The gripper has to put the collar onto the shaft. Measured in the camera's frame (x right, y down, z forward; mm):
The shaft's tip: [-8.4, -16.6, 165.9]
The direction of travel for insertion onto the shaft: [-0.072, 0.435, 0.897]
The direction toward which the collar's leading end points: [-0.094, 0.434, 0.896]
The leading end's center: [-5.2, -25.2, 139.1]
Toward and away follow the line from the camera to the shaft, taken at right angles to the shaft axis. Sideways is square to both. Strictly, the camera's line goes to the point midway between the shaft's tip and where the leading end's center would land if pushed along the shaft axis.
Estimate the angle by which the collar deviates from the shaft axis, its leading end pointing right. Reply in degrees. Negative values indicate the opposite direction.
-1
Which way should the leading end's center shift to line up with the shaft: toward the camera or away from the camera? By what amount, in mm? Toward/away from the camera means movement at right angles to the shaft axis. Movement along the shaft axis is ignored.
3.9 mm away
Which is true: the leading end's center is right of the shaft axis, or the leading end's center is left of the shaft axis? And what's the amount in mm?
1.3 mm right
